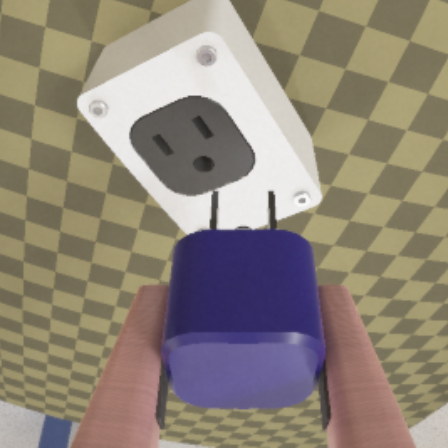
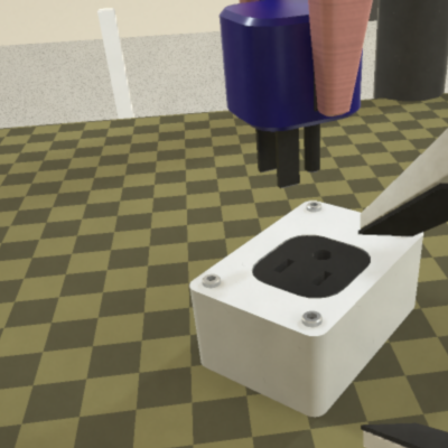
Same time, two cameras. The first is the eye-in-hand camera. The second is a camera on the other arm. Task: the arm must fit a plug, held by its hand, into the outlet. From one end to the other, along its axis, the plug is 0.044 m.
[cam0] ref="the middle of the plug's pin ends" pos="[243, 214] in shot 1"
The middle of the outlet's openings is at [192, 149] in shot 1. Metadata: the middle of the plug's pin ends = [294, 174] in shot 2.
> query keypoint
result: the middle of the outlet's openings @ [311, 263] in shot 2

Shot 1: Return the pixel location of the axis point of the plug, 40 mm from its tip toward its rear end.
[243, 363]
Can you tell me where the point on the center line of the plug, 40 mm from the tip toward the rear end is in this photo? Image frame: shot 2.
[291, 22]
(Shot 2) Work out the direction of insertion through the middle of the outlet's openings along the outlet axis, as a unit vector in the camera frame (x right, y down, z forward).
[0.04, 0.82, 0.58]
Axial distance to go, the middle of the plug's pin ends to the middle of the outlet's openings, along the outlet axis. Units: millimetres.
22.2 mm
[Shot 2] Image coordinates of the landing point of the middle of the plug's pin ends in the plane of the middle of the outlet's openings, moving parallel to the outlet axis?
[295, 241]
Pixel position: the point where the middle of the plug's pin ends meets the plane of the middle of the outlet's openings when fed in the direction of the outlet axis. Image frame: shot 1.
[243, 155]
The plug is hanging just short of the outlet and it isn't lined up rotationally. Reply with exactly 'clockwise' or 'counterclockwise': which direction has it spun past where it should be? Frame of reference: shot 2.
clockwise
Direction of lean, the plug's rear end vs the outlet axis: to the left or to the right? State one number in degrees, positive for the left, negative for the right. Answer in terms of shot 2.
0
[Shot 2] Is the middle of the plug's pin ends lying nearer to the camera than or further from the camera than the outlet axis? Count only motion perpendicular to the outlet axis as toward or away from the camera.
Further
